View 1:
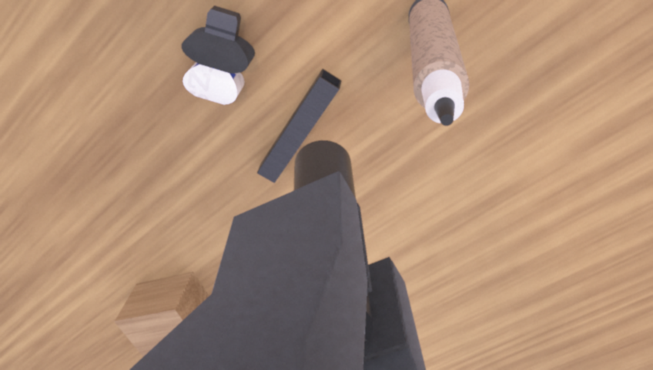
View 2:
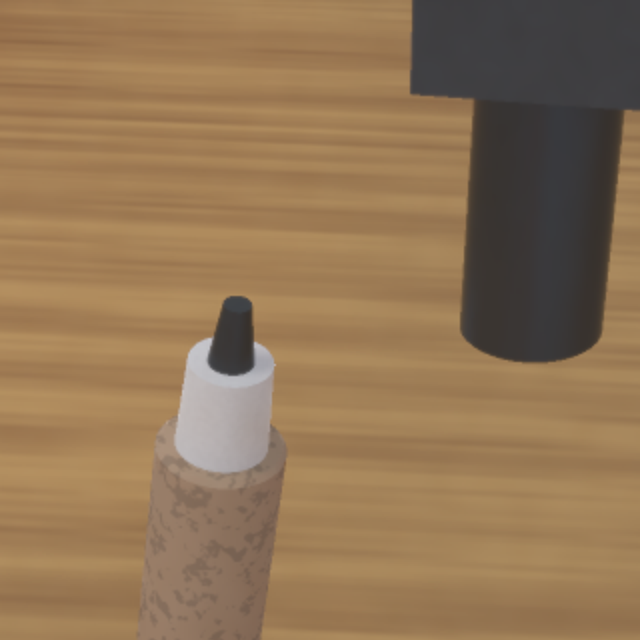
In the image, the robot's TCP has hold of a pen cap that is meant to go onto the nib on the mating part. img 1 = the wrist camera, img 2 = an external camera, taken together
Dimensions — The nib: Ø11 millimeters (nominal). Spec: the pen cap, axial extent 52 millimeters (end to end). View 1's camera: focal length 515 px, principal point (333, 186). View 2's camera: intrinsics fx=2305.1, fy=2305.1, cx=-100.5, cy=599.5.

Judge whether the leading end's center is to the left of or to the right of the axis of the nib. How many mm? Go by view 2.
Right, 31.3 mm
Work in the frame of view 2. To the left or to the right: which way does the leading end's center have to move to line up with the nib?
Left
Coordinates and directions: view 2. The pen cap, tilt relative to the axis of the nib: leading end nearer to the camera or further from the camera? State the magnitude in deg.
Nearer, 5.5 deg
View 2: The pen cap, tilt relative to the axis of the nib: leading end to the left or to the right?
Right
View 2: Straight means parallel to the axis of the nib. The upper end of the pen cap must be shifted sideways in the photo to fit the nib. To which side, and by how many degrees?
Right, 6.4°
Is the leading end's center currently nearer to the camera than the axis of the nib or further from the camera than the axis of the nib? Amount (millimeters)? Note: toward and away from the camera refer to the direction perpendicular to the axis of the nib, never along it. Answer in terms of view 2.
Nearer, 8.2 mm
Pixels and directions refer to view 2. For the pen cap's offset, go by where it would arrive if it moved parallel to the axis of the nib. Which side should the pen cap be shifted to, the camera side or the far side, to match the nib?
The far side, 8.2 mm.
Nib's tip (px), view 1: (446, 120)
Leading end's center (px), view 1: (322, 164)
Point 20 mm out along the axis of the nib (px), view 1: (454, 161)
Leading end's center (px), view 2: (530, 329)
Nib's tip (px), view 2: (237, 304)
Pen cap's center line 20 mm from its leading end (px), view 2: (544, 154)
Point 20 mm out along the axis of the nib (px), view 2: (255, 149)
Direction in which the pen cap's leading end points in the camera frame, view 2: [0.09, 0.81, 0.58]
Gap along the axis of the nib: 7.6 mm
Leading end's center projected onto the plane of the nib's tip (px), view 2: (517, 387)
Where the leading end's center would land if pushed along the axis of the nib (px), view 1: (326, 149)
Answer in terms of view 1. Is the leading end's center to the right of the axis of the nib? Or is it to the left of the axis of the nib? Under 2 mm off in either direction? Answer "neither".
Left
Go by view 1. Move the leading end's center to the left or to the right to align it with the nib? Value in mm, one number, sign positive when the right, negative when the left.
30.9
